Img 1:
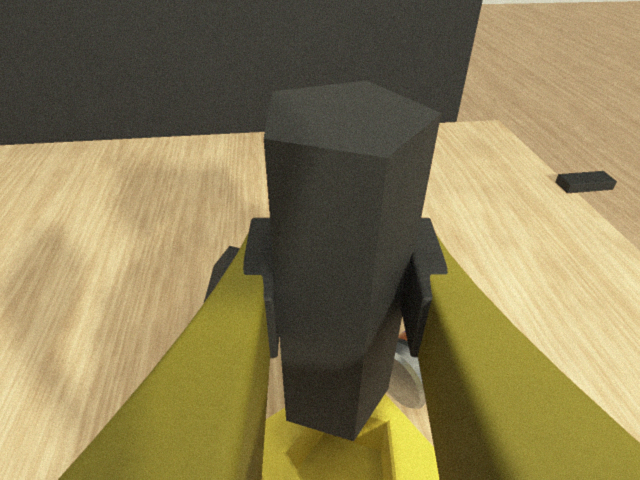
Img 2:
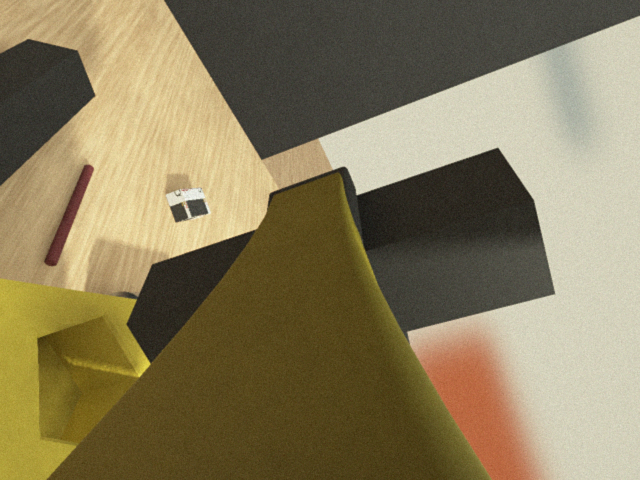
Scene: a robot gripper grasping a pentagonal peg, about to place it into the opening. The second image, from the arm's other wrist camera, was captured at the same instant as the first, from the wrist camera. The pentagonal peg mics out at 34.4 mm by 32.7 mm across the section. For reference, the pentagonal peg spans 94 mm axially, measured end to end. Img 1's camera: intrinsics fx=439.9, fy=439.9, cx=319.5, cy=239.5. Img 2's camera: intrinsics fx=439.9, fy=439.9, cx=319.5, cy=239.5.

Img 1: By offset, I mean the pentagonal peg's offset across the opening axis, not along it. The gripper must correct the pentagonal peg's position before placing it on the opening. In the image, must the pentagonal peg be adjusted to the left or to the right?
To the right

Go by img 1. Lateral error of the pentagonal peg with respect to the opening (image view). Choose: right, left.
Left

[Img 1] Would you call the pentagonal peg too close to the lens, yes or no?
No

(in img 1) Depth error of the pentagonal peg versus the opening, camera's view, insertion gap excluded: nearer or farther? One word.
farther
